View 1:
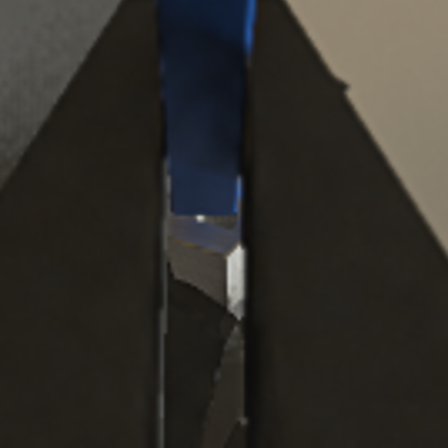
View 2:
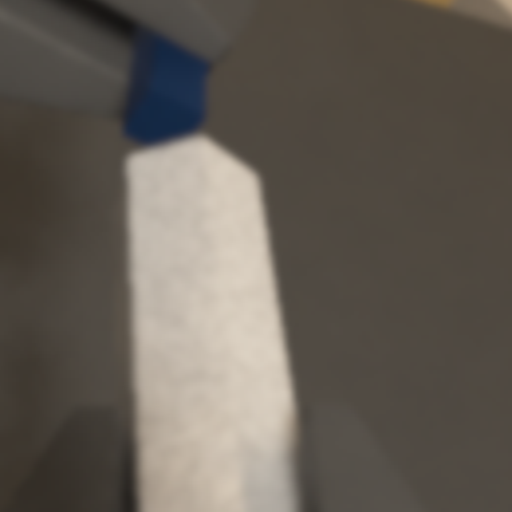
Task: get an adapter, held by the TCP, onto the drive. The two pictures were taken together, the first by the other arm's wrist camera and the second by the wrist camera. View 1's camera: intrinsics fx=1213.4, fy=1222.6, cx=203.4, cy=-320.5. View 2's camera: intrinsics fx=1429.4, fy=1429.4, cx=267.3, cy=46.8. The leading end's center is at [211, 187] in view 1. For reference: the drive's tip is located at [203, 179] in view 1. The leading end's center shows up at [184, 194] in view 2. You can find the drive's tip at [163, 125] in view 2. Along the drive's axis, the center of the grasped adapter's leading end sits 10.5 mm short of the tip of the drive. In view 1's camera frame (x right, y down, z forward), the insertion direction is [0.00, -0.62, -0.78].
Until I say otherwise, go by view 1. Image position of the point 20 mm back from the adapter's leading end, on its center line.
[214, 220]
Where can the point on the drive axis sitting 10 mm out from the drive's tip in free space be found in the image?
[203, 209]
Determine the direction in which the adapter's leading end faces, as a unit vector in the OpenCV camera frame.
[-0.02, -0.55, -0.84]
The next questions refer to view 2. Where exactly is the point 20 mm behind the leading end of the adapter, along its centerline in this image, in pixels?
[197, 347]
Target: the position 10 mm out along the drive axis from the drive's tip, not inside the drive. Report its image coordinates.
[158, 186]
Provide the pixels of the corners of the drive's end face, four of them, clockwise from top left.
[151, 88], [207, 117], [174, 162], [119, 134]
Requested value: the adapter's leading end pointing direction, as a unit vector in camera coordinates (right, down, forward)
[-0.10, -0.53, 0.84]
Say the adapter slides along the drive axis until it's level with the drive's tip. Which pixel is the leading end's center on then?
[188, 130]
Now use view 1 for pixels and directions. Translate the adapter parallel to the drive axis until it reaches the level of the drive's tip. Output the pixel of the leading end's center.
[212, 154]
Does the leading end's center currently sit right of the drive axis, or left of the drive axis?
right
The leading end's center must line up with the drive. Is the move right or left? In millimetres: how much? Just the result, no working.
0.8 mm left
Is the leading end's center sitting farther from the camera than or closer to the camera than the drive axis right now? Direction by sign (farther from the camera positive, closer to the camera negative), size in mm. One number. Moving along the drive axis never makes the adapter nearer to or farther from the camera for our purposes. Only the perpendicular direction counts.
2.3
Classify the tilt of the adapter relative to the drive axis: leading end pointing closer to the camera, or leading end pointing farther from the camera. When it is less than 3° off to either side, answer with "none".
closer
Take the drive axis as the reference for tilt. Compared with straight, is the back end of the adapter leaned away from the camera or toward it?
Away from the camera
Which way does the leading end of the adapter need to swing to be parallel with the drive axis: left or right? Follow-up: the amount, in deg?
1° right
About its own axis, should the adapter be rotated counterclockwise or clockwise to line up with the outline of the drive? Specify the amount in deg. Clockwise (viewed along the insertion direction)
18° clockwise
